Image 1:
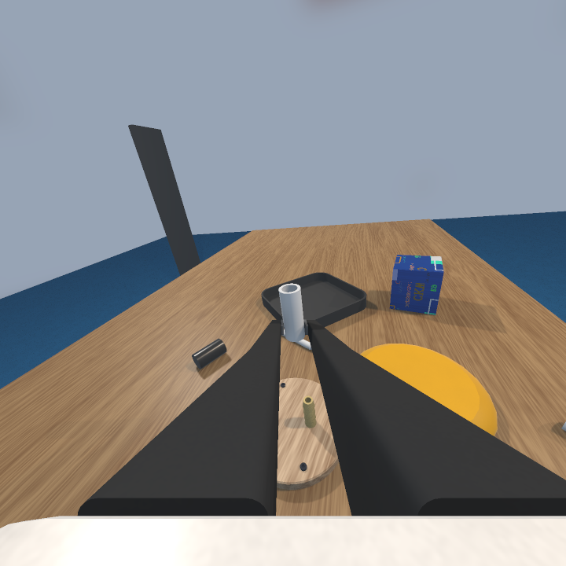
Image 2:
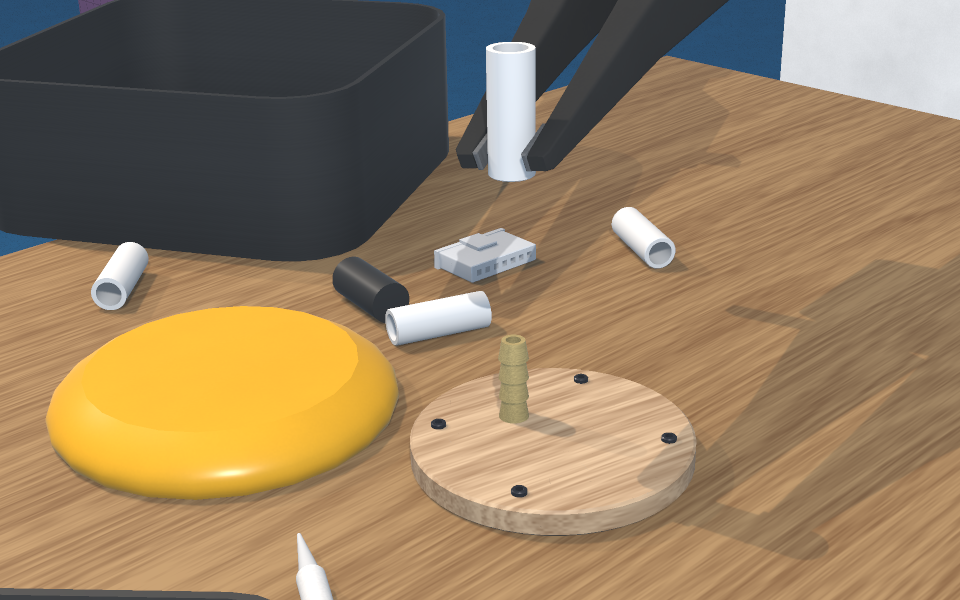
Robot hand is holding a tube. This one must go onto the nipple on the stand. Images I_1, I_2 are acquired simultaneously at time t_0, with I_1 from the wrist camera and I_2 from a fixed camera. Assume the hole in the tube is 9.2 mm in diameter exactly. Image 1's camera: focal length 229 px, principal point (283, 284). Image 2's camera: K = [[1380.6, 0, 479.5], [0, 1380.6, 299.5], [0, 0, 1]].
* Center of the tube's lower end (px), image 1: (295, 335)
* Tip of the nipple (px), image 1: (308, 400)
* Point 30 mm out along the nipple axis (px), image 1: (304, 368)
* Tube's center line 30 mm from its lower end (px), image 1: (290, 294)
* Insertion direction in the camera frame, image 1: [0.12, 0.89, 0.43]
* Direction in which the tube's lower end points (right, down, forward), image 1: [0.12, 0.89, 0.43]
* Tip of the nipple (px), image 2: (513, 339)
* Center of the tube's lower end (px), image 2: (511, 174)
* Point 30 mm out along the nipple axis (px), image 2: (512, 242)
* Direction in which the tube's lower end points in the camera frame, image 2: [0.02, 0.91, 0.41]
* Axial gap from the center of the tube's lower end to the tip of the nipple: 52.5 mm
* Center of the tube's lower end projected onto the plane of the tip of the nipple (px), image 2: (513, 351)
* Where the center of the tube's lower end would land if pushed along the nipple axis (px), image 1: (302, 392)
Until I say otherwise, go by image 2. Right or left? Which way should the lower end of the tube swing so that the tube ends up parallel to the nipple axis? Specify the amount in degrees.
0°
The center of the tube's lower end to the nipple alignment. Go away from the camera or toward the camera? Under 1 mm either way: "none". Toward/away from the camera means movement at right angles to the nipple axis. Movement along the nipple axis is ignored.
Away
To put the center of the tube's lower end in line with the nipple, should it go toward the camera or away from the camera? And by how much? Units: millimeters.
Away, 7.3 mm
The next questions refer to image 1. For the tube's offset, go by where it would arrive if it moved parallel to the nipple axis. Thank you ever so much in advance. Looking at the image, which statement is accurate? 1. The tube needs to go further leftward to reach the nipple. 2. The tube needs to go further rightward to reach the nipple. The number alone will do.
2
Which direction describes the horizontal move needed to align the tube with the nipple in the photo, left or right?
Right
